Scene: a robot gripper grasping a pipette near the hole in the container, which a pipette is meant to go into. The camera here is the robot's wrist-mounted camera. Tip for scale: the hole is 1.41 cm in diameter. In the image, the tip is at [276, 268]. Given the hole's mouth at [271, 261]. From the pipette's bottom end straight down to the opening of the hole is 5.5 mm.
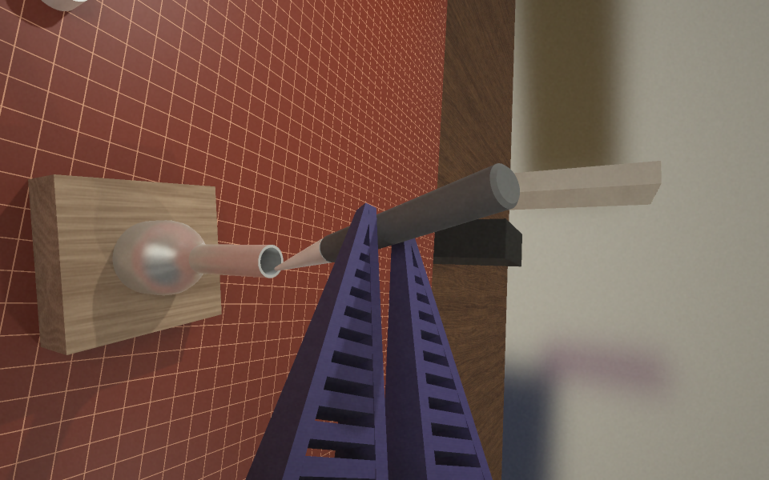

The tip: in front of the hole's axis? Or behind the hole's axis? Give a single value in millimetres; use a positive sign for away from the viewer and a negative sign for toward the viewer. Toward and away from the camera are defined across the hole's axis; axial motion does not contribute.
-1
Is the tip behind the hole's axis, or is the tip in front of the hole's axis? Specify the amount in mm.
in front, 1 mm
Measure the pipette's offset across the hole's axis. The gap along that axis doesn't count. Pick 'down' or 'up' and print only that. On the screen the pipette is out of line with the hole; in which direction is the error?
down
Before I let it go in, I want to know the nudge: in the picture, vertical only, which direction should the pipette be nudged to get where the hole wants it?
Up
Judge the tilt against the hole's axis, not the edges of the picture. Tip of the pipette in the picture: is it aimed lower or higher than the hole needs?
lower
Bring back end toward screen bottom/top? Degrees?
Toward screen bottom, 10°
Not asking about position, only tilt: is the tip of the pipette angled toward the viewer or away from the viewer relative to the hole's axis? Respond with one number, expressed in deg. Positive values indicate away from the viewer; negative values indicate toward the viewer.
+23
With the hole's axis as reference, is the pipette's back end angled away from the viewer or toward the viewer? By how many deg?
toward, 23°
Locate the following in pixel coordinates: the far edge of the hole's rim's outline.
[281, 261]
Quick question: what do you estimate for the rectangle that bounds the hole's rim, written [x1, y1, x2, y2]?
[260, 247, 281, 275]
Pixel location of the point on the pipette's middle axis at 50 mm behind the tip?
[326, 250]
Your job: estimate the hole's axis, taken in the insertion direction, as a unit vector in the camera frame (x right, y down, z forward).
[-0.87, 0.00, 0.49]
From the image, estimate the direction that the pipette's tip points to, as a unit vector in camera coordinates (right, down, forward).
[-0.61, 0.20, 0.76]
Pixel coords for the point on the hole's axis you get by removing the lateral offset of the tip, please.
[279, 261]
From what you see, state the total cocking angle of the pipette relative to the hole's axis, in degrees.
25°
